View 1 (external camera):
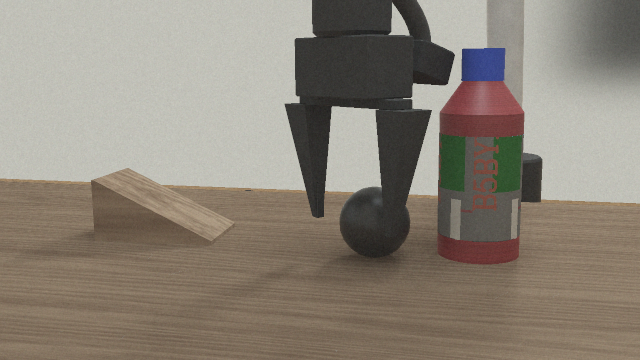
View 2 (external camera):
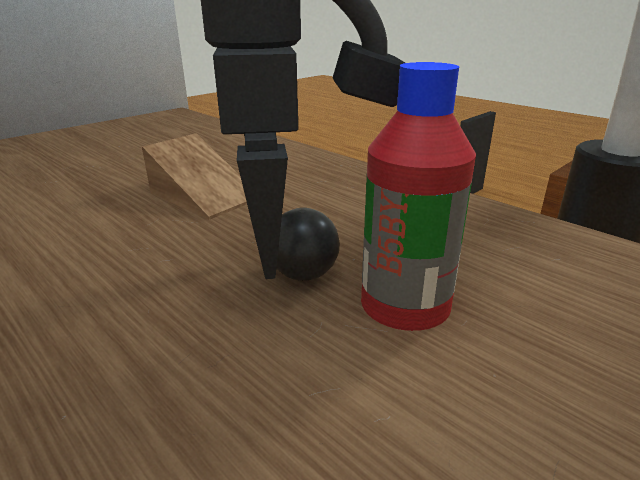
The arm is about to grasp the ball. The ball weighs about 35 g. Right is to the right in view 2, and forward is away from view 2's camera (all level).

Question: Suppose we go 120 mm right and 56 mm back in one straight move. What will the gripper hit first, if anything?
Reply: The bottle
